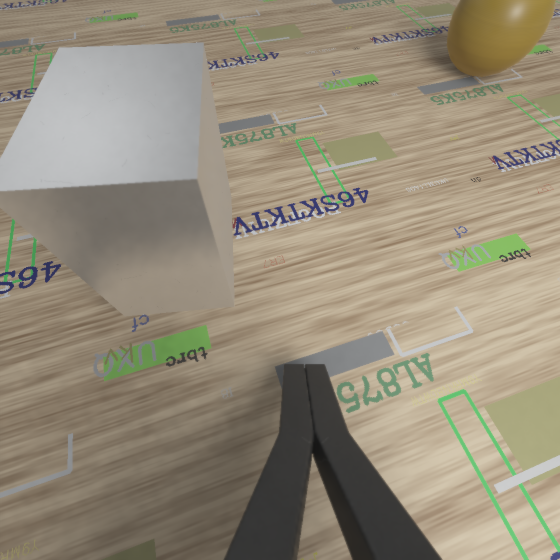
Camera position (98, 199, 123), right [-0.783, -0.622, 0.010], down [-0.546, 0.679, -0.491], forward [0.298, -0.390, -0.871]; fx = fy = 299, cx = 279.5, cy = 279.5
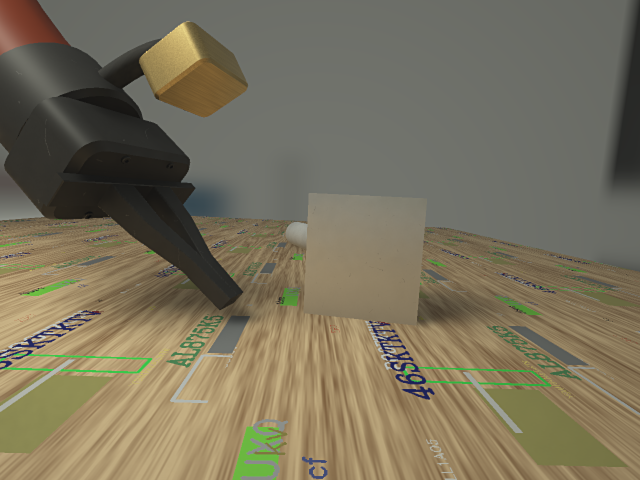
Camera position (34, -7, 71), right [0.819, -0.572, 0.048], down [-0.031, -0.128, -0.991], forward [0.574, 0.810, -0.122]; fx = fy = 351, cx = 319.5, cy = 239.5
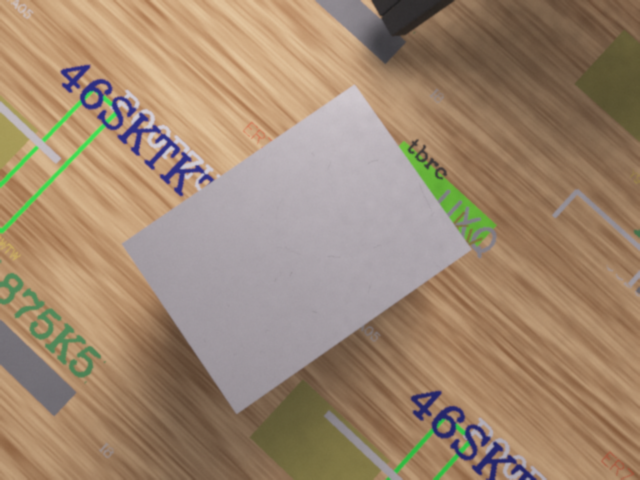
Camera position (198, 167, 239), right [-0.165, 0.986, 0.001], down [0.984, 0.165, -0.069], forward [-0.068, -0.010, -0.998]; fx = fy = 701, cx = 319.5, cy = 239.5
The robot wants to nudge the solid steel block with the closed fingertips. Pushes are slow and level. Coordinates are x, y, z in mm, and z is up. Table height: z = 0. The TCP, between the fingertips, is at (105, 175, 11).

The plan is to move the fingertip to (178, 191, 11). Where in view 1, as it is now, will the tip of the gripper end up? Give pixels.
(137, 295)

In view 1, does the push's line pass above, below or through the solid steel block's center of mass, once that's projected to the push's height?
Below it

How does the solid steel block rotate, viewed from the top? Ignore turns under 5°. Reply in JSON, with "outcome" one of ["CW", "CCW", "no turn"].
{"outcome": "CW"}
